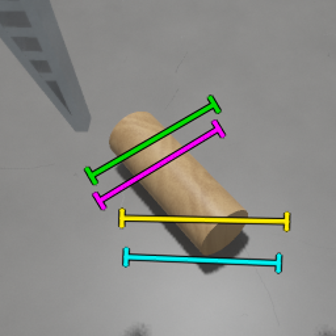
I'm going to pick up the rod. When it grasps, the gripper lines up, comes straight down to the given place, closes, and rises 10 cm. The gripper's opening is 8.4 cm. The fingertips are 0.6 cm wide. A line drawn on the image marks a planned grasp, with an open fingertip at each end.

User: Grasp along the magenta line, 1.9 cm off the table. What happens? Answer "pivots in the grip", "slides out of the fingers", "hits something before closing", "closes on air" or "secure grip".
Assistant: secure grip
